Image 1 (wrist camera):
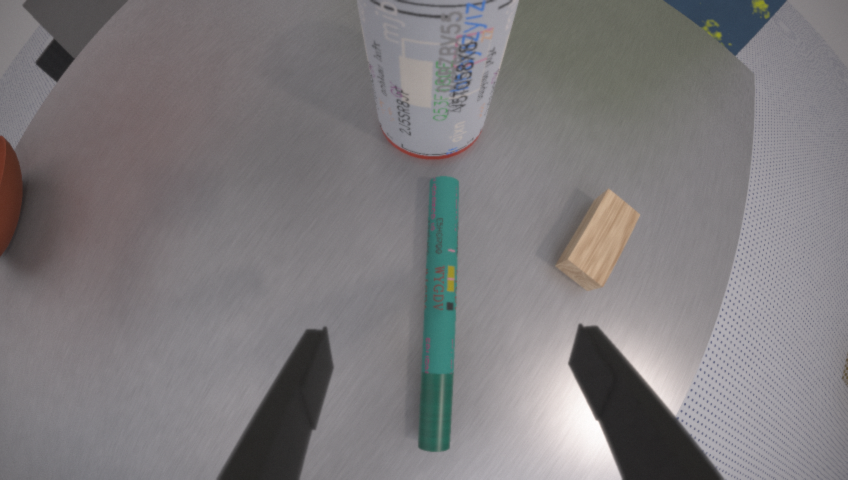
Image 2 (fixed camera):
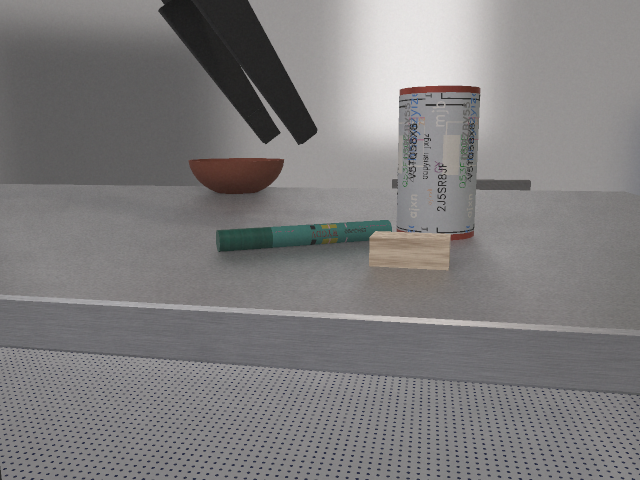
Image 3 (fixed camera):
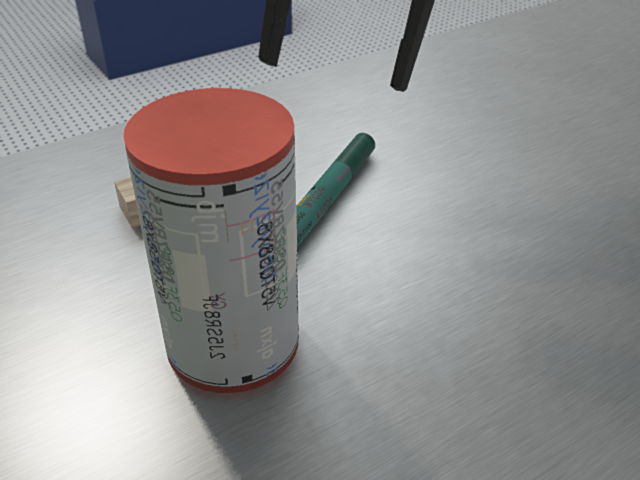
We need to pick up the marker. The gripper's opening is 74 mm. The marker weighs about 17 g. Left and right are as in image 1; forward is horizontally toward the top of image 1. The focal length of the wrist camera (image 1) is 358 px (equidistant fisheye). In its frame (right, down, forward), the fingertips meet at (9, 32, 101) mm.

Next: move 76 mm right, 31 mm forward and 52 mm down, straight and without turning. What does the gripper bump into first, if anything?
Nothing
